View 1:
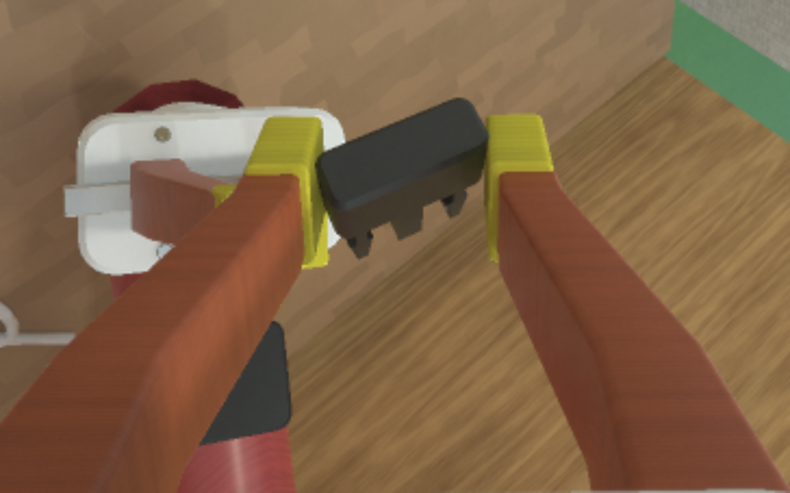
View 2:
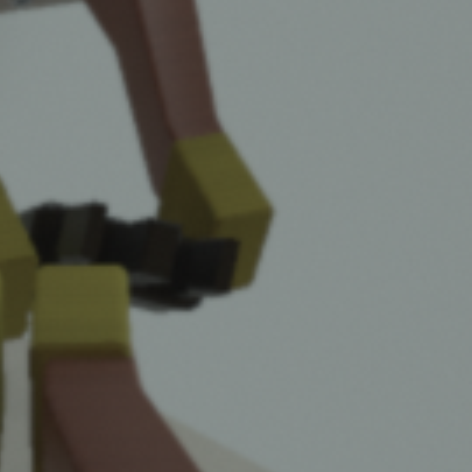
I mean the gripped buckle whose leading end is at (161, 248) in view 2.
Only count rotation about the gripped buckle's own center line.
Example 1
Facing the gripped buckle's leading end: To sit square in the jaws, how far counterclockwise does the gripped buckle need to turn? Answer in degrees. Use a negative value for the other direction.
+25
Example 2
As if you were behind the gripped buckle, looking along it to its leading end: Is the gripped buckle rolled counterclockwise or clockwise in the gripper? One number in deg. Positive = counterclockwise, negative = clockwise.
+25
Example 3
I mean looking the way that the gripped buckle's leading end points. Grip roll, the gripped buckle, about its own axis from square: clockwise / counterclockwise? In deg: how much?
Counterclockwise, 25°
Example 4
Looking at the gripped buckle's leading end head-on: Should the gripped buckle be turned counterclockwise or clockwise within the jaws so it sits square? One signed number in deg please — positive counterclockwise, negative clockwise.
+25
